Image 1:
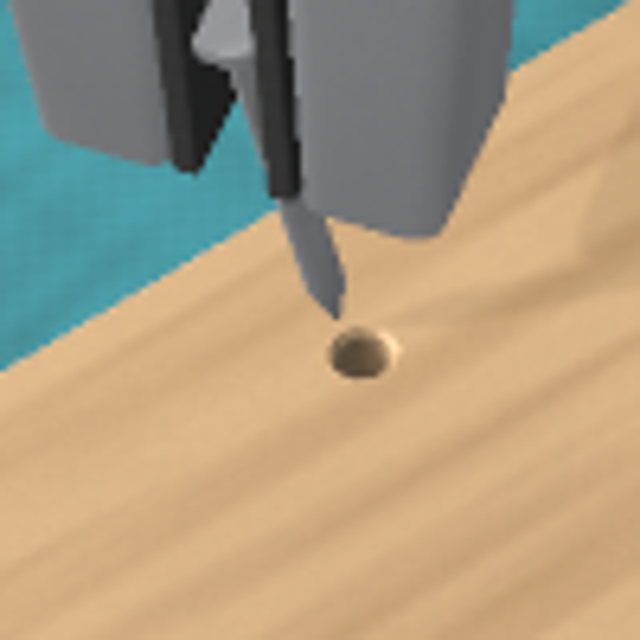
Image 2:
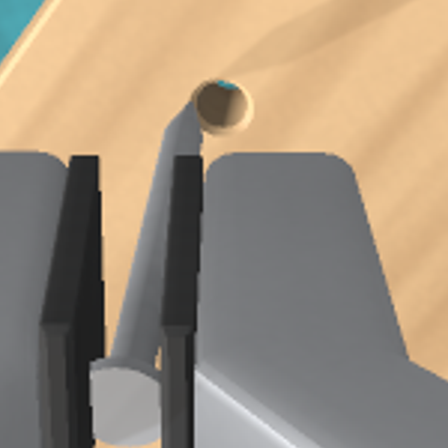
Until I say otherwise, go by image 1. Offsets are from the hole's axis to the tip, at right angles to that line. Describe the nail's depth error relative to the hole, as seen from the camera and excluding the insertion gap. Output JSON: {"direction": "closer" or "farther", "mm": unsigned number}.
{"direction": "farther", "mm": 1.8}
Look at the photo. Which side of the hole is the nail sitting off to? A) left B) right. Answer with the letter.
A
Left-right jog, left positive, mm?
-1.1 mm
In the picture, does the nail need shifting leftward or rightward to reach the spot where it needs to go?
It needs shifting rightward.
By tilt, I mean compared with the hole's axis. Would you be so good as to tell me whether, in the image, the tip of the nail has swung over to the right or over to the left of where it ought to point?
It has swung 4° over to the right.
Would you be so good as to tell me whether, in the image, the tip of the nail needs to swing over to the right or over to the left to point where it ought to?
It needs to swing 4° over to the left.
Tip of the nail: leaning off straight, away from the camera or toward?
Away
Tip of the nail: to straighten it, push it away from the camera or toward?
Toward
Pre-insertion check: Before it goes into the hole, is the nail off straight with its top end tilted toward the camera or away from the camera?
Its top end is tilted 6° toward the camera.
